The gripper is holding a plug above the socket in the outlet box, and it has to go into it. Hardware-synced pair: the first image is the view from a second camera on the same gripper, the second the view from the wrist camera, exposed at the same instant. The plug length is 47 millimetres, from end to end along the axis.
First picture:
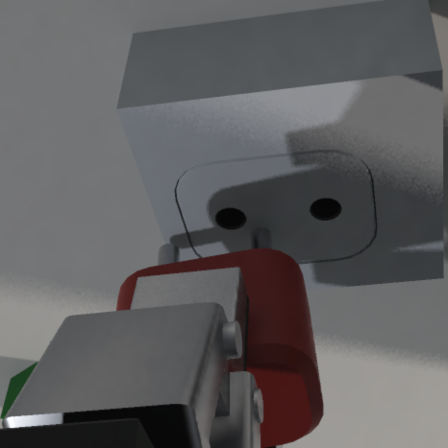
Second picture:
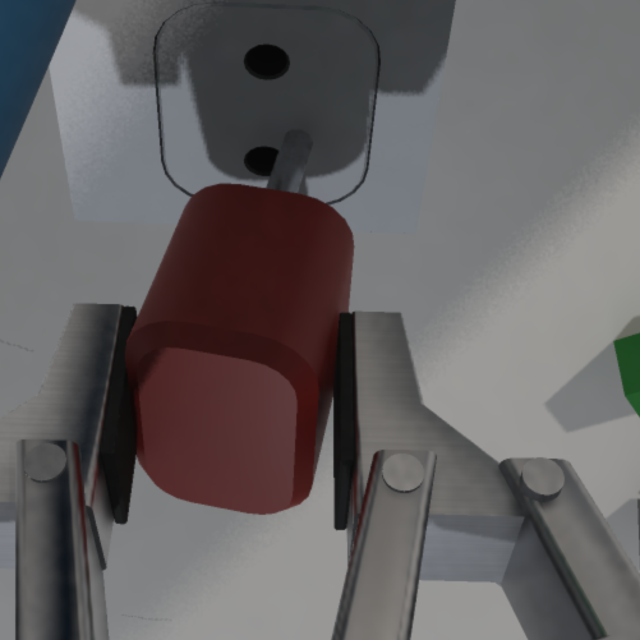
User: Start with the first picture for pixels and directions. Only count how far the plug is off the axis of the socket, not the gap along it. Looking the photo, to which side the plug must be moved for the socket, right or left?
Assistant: Right
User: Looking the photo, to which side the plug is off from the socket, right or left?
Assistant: Left
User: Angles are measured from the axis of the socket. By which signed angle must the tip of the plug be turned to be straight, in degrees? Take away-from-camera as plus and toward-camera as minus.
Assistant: -12°
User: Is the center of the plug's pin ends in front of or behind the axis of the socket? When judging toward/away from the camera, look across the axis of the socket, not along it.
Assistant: behind
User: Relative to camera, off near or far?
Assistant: Far
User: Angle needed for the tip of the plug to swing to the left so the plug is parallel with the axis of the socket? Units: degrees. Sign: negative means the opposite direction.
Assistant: -3
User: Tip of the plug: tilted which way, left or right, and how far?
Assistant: 3° to the left
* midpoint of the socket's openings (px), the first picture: (277, 214)
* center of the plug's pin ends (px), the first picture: (214, 242)
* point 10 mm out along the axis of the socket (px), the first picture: (277, 251)
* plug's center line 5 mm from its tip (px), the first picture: (214, 257)
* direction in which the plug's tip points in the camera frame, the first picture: [-0.05, -0.59, 0.80]
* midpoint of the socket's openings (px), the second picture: (265, 114)
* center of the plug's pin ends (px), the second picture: (296, 189)
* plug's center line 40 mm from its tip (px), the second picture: (232, 391)
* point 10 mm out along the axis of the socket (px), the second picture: (262, 163)
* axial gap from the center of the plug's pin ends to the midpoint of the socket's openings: 1.5 mm
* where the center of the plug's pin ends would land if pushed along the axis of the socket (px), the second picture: (297, 182)
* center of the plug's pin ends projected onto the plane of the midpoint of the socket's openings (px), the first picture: (215, 237)
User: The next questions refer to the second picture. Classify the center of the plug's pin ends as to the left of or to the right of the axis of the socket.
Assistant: right
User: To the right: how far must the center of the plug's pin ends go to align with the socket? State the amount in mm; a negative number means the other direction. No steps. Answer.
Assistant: -5.0
